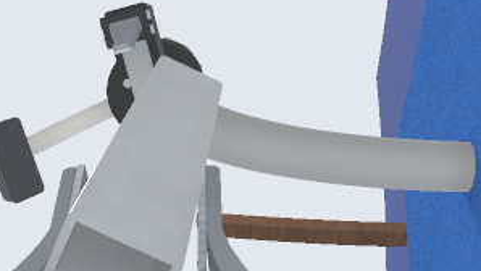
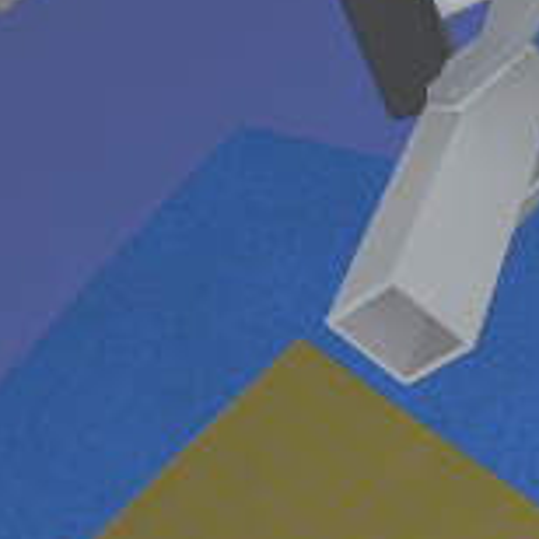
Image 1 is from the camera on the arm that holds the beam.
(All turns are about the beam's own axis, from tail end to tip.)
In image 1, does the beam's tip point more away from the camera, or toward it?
Away

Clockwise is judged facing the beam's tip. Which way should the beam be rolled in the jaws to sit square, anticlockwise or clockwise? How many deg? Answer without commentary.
27° clockwise

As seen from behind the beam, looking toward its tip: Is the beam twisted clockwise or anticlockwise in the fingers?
Clockwise

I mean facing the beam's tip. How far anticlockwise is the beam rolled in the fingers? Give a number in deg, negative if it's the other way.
+27

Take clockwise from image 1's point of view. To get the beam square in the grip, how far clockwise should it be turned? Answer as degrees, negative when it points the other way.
-27
